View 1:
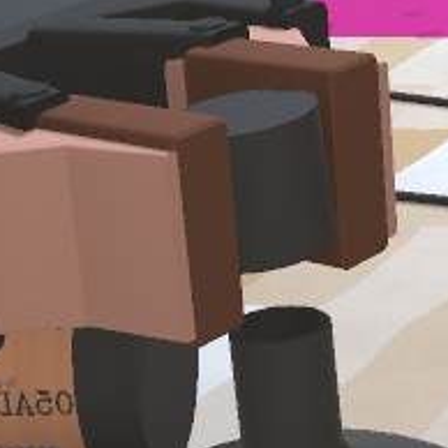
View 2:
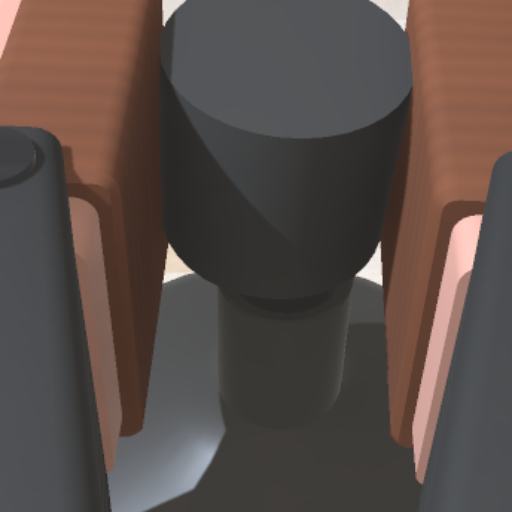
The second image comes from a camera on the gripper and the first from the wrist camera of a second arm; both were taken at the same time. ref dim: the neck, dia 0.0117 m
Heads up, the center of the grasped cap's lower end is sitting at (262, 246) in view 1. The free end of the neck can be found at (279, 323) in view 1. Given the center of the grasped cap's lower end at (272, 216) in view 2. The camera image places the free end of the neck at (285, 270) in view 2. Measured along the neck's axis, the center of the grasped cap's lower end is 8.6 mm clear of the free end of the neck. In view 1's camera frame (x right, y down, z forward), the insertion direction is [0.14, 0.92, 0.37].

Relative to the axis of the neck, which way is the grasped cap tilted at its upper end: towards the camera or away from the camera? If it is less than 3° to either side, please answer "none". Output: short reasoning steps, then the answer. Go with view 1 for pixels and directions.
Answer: If it were straight, the grasped cap would be seen about 71° from end-on
It's seen about 70° from end-on
Its upper end leans 71 - 70 = 1° towards the camera, so its leading end points away from the camera
Final answer: none

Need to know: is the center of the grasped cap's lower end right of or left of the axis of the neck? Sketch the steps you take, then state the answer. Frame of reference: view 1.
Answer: Leading end at (262, 246), neck at (279, 323)
Gap along the axis ≈ 8.6 mm
Pushed straight on, it lands at (270, 316)
Its miss has a component of 8.4 px left
Scale that way ≈ 8.85 px/mm
Offset = 8.4 / 8.85 = 0.9 mm
Final answer: Left

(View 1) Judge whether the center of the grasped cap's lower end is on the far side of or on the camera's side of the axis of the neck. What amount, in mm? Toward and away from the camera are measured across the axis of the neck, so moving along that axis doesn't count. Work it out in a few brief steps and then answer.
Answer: View 1: leading end at (262, 246), neck at (279, 323)
View 2: leading end at (272, 216), neck at (285, 270)
Let g be the gap along the axis, d the offset away from view 1's camera, and s the offset to the right in view 1
s ≈ -0.9 mm
In view 1 it looks 8.9 mm out along the axis: 0.93 g + 0.37 d = 8.9
In view 2 it looks 4.1 mm out along the axis: 0.68 g - 0.5 d + 0.53 s = 4.1
Solving: g = 8.6 mm, d = 2.5 mm
Final answer: Far side, 2.5 mm

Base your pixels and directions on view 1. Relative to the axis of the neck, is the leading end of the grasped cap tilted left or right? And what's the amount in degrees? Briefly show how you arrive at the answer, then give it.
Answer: Leading end at (262, 246)
10 mm back along its center line: (248, 162)
If it were straight, that would be at (253, 161)
The difference has a component of 5.1 px left
At about 9.08 px/mm, that's 5.1 / 9.08 = 0.6 mm
Its upper end leans asin(0.6 / 10) = 3° that way, so its leading end points right
Final answer: Right, 3°

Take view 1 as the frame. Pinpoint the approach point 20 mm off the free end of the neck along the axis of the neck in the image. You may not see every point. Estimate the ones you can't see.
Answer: (261, 154)

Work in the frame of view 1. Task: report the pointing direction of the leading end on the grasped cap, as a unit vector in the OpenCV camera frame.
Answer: [0.20, 0.91, 0.37]

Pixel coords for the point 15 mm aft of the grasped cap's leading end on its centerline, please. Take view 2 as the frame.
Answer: (287, 60)

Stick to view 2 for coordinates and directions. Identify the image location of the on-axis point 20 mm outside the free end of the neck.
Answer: (295, 77)

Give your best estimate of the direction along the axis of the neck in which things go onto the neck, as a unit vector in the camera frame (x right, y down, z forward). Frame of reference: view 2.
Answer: [-0.05, 0.67, 0.74]

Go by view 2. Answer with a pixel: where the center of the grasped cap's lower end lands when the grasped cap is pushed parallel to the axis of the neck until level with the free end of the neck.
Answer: (269, 290)

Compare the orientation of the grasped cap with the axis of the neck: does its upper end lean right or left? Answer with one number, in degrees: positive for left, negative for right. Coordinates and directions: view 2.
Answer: -2
